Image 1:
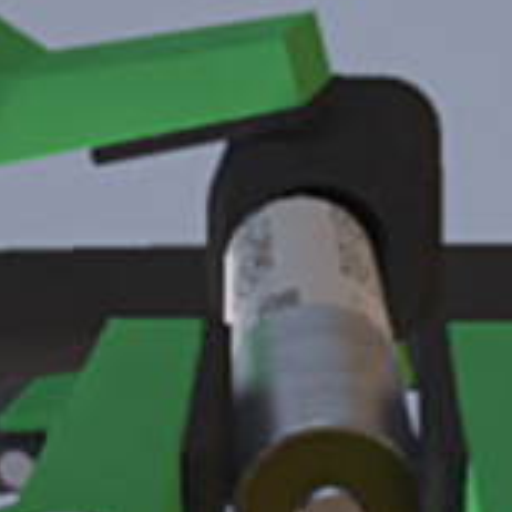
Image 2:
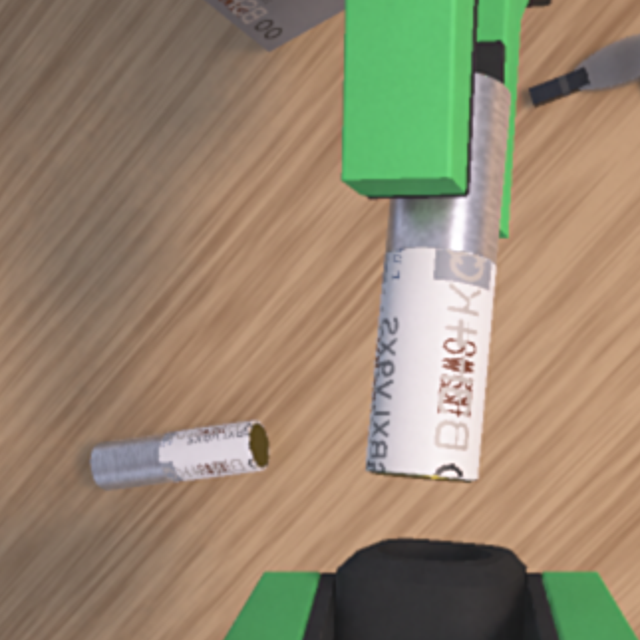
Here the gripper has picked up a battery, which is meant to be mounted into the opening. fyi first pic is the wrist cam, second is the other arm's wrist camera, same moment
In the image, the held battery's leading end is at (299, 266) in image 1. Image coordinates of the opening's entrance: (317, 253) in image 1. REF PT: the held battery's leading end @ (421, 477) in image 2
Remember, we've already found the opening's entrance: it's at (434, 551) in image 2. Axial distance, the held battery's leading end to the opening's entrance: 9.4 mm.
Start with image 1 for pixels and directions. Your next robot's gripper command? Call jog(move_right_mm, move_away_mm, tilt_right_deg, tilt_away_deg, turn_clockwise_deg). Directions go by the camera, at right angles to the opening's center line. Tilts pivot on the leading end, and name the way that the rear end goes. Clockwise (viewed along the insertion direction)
jog(1.6, 1.7, -7, 1, 0)
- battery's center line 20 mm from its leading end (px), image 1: (309, 347)
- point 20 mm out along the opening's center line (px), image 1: (304, 326)
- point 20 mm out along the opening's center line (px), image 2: (442, 395)
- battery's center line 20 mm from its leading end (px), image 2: (435, 321)
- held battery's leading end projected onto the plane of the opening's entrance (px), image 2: (417, 551)
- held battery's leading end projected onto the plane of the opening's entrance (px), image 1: (305, 234)
